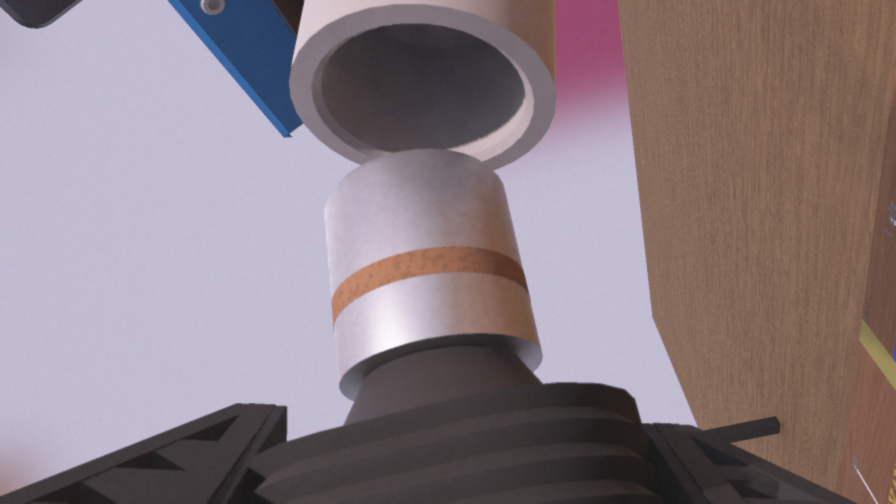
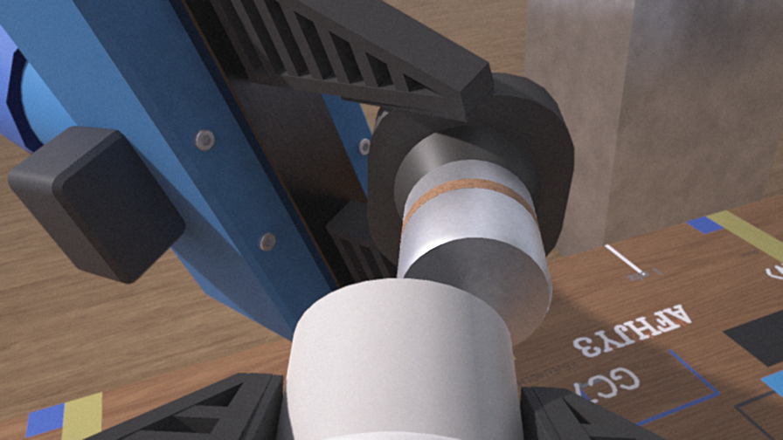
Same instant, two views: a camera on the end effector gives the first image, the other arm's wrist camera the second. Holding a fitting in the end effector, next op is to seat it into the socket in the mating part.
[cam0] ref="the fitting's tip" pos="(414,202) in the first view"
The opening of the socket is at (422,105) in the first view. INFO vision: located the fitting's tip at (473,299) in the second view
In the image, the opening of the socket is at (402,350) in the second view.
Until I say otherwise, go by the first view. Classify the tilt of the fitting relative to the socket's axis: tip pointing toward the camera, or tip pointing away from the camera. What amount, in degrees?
away, 2°
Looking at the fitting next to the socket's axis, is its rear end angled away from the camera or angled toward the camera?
toward
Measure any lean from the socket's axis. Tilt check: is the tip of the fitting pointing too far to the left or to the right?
left
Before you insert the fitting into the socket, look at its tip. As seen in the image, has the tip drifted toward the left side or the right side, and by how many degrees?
The left side, 12 degrees
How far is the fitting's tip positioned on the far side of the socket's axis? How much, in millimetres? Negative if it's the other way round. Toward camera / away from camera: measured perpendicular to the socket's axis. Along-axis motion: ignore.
11.8
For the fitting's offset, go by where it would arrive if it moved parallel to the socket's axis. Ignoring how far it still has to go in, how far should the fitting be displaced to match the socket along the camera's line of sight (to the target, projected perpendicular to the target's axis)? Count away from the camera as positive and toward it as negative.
-11.8 mm
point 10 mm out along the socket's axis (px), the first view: (416,171)
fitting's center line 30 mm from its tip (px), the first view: (448,415)
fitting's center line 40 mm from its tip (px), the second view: (466,181)
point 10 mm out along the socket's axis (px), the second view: (403,300)
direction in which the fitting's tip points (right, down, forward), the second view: [-0.07, 0.53, -0.85]
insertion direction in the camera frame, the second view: [-0.03, 0.69, -0.72]
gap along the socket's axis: 7.0 mm
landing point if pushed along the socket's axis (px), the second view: (476,336)
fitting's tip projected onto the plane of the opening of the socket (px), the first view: (418,159)
